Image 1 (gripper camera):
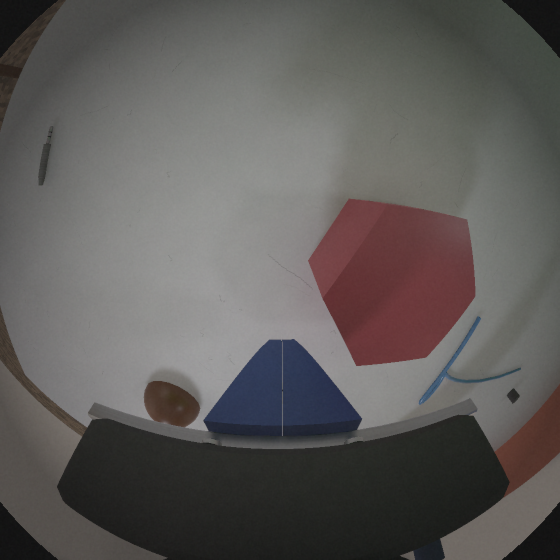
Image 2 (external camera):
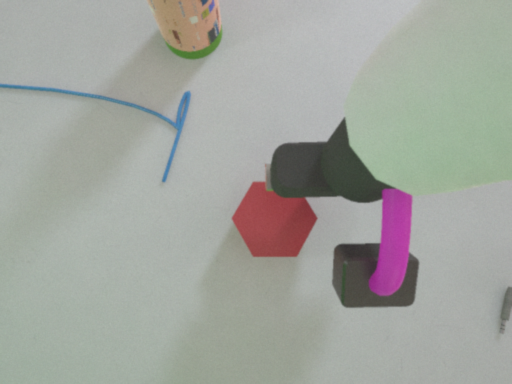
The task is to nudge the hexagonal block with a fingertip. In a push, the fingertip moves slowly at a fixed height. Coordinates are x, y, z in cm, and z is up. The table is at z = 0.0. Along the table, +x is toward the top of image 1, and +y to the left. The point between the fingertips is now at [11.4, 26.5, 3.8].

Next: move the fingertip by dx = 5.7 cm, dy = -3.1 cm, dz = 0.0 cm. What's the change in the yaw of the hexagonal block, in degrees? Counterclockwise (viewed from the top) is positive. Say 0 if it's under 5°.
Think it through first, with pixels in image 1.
The push goes from [282, 353] to [373, 218].
In image 1, it goes mostly up.
The center of mass is at [392, 277]. Projected to the push's height, it's at [409, 292].
The push's line passes left of the center of mass.
Pushing up, left of the center of mass, turns it clockwise.
Answer: -43

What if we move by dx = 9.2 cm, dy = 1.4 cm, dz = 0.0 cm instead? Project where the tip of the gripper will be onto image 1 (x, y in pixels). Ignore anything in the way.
[238, 115]

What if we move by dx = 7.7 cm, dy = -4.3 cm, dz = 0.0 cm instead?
[404, 167]

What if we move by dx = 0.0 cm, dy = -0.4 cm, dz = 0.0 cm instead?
[292, 353]

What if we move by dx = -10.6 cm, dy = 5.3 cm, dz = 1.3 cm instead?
[209, 461]

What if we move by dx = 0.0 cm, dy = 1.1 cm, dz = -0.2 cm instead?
[257, 350]

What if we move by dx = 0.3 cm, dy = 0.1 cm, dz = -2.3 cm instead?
[279, 319]

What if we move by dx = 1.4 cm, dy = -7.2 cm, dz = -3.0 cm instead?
[406, 293]

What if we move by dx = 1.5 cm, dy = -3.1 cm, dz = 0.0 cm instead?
[357, 323]
